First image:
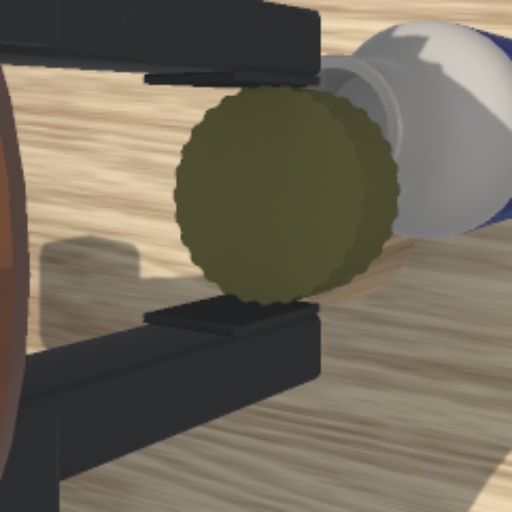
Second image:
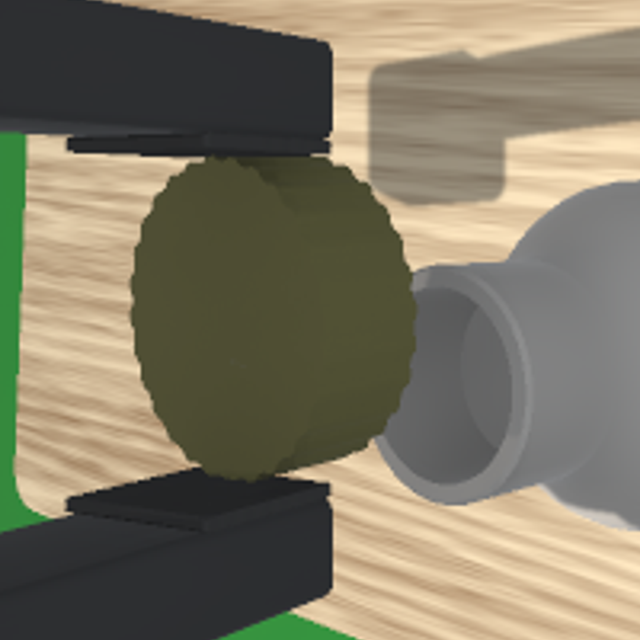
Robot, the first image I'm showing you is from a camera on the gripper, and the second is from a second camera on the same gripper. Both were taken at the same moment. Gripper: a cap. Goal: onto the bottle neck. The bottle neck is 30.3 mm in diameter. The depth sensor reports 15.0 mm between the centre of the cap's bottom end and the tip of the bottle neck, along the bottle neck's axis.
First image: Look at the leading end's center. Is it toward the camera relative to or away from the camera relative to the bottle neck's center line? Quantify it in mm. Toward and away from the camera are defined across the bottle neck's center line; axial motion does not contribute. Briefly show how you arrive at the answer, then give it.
The first image: leading end at (308, 191), bottle neck at (331, 130)
The second image: leading end at (313, 307), bottle neck at (439, 385)
Let g be the gap along the axis, d the offset away from the first image's camera, and s the offset downward in the first image
s ≈ 10.9 mm
In the first image it looks 4.1 mm out along the axis: 0.55 g + 0.83 d - 0.05 s = 4.1
In the second image it looks 13.1 mm out along the axis: 0.73 g - 0.68 d - 0.08 s = 13.1
Solving: g = 15.1 mm, d = -4.4 mm
=> toward, 4.4 mm
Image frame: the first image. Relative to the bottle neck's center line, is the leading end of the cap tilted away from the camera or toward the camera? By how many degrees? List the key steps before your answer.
If it were straight, the cap would be seen about 35° from end-on
It's seen about 33° from end-on
Its tail end leans 35 - 33 = 2° toward the camera, so its leading end points away from the camera
=> away, 2 degrees
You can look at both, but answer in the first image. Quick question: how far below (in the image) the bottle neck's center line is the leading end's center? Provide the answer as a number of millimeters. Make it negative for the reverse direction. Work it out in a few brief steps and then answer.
Leading end at (308, 191), bottle neck at (331, 130)
Gap along the axis ≈ 15.0 mm
Pushed straight on, it lands at (354, 184)
Its miss has a component of 55.7 px down in the image
Scale that way ≈ 5.12 px/mm
Offset = 55.7 / 5.12 = 10.9 mm
=> 10.9
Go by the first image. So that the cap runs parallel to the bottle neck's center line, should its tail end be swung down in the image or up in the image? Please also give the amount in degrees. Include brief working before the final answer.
Leading end at (308, 191)
10 mm back along its center line: (273, 193)
If it were straight, that would be at (271, 195)
The difference has a component of 2.7 px up in the image
At about 6.07 px/mm, that's 2.7 / 6.07 = 0.4 mm
Its tail end leans asin(0.4 / 10) = 2° that way, so its leading end points down in the image
=> down, 2 degrees
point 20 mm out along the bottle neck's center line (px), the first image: (265, 131)
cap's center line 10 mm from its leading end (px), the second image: (237, 317)
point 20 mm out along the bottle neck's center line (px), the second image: (306, 406)
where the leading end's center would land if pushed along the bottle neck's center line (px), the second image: (410, 299)
